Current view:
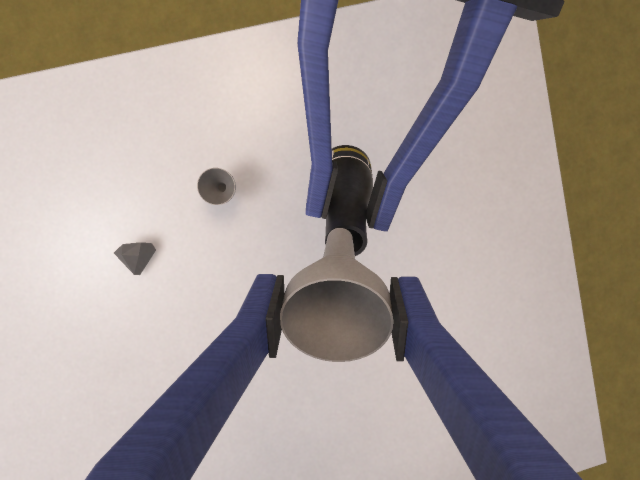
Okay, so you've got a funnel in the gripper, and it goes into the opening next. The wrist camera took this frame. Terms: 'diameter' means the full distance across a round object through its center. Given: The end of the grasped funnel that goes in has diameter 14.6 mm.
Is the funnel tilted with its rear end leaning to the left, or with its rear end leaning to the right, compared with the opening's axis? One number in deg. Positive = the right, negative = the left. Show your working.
Tip at (340, 238)
50 mm back along its center line: (336, 312)
If it were straight, that would be at (339, 323)
The difference has a component of 2.8 px to the left
At about 2.75 px/mm, that's 2.8 / 2.75 = 1.0 mm
Its rear end leans asin(1.0 / 50) = 1° that way, so its tip points to the right
=> -1

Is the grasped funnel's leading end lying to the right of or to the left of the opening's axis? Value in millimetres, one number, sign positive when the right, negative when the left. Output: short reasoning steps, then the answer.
Tip at (340, 238), opening at (346, 242)
Gap along the axis ≈ 3.5 mm
Pushed straight in, it lands at (340, 234)
Its miss has a component of 6.1 px to the left
Scale that way ≈ 2.09 px/mm
Offset = 6.1 / 2.09 = 2.9 mm
=> -2.9

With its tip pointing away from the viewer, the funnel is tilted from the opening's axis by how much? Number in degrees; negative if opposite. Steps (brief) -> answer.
Tip at (340, 238)
50 mm back along its center line: (336, 312)
If it were straight, that would be at (339, 323)
The difference has a component of 10.5 px toward the viewer
At about 1.8 px/mm, that's 10.5 / 1.8 = 5.8 mm
Its rear end leans asin(5.8 / 50) = 7° that way, so its tip points away from the viewer
=> +7

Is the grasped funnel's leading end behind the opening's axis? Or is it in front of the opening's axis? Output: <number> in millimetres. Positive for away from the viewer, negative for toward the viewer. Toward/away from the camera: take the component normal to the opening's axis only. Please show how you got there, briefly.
Tip at (340, 238), opening at (346, 242)
Gap along the axis ≈ 3.5 mm
Pushed straight in, it lands at (340, 234)
Its miss has a component of 8.0 px toward the viewer
Scale that way ≈ 1.63 px/mm
Offset = 8.0 / 1.63 = 4.9 mm
=> -4.9
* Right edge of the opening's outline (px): (362, 242)
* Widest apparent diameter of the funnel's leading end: 25 px
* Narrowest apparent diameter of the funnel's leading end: 21 px
